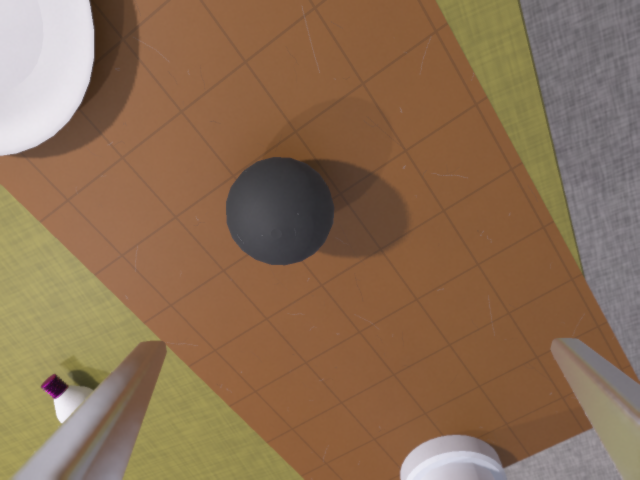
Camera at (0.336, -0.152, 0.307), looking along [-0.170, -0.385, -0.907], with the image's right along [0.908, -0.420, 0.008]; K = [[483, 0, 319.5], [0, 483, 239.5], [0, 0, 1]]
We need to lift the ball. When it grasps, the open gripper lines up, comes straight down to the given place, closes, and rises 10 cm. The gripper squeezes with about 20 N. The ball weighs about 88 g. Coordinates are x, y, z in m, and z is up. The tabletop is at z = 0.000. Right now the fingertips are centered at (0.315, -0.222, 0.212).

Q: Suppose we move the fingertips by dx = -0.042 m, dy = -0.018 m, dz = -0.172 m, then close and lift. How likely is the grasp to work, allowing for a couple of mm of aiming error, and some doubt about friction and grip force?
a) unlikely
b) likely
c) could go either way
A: b

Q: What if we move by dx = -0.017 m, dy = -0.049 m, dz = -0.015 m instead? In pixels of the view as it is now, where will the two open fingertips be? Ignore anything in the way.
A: (216, 453) and (512, 450)

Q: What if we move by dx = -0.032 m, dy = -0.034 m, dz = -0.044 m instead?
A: (175, 373) and (432, 371)

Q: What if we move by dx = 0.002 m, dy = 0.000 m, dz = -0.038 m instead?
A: (205, 269) and (503, 267)

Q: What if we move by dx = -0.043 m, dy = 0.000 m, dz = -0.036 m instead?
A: (84, 324) and (370, 322)
